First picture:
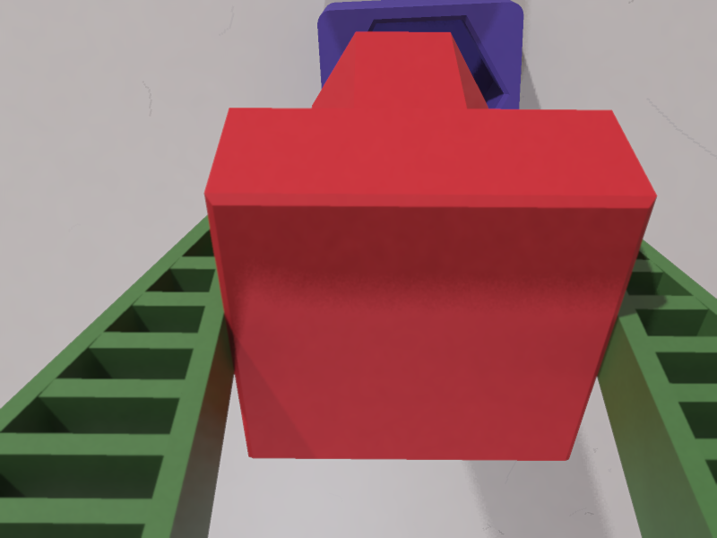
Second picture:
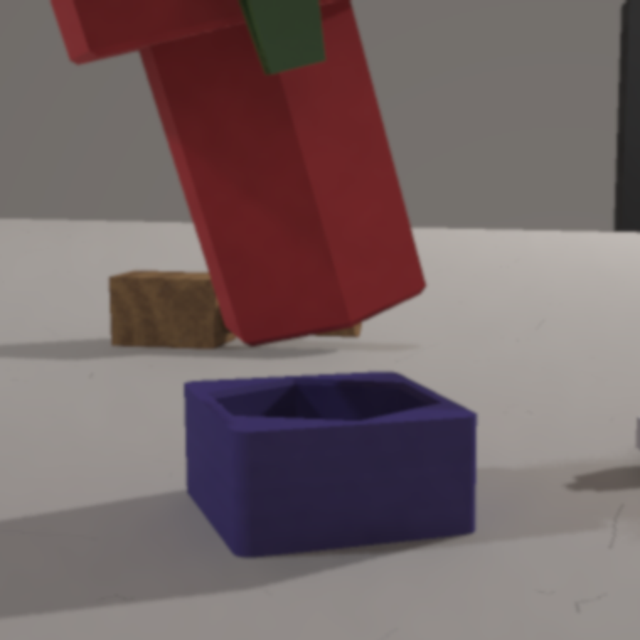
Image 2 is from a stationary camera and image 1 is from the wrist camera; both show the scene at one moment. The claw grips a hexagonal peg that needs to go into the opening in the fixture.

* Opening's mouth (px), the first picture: (420, 98)
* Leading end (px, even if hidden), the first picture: (399, 103)
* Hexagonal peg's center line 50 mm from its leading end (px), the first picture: (410, 254)
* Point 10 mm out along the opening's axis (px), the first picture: (423, 107)
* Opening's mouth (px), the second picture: (324, 397)
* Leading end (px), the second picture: (326, 313)
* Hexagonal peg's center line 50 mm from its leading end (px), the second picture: (241, 19)
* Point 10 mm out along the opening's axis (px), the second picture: (323, 339)
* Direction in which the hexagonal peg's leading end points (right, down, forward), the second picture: [0.22, 0.93, 0.30]
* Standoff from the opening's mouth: 13.8 mm
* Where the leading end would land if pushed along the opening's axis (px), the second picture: (327, 391)
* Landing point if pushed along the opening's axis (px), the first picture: (397, 90)

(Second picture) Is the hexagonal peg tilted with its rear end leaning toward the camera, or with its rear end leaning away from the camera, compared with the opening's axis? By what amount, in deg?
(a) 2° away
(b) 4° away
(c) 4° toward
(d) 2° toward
c

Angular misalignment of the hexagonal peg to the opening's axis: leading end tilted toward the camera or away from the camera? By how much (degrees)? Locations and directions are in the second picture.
Away, 4°

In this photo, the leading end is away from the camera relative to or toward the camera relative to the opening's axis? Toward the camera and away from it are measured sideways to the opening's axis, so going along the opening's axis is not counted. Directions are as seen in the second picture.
Away

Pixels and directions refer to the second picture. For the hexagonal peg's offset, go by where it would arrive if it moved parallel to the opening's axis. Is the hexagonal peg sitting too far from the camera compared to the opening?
Yes

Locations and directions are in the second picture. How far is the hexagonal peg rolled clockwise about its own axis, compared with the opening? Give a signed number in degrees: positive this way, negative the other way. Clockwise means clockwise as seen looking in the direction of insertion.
3

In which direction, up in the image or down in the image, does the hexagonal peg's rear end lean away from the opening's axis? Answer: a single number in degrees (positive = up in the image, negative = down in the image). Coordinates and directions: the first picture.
-16

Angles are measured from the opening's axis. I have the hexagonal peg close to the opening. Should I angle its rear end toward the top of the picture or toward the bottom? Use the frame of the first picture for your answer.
Top
